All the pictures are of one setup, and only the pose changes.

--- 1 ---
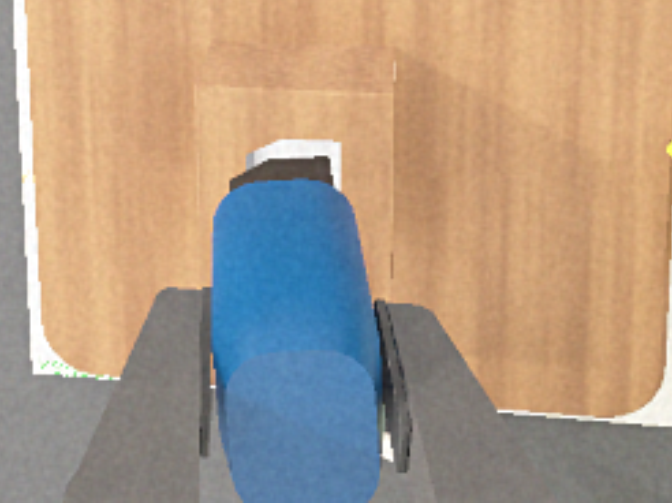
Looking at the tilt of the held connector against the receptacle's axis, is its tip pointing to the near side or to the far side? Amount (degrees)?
2 deg to the near side
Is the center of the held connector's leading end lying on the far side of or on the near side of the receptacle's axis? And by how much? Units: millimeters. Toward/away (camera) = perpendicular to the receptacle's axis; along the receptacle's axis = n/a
4.1 mm to the near side
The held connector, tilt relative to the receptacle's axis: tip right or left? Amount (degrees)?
8 deg left

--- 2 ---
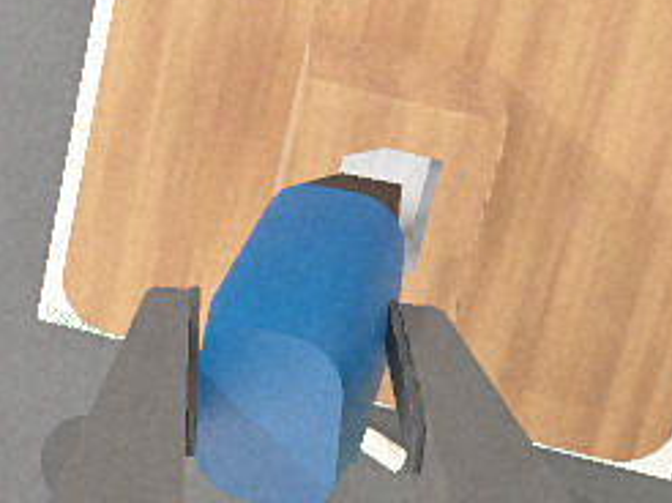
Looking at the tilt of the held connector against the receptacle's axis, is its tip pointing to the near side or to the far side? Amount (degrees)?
4 deg to the far side
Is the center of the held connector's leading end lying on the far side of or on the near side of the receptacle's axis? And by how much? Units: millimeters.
2.8 mm to the near side
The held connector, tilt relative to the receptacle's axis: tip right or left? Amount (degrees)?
11 deg right
